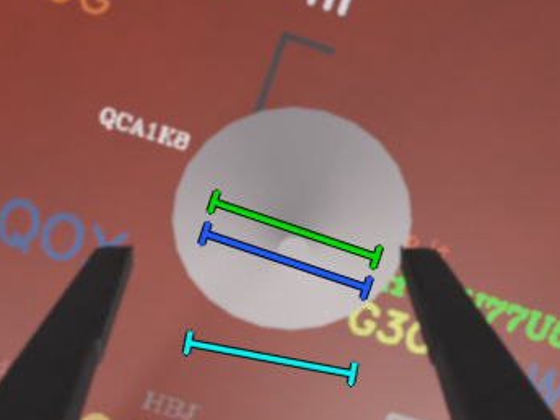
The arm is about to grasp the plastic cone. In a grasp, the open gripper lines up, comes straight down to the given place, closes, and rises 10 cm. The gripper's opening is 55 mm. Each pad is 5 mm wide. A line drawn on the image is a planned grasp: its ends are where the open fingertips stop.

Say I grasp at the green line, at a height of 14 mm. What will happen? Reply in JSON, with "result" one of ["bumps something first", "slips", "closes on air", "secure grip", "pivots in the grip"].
{"result": "slips"}
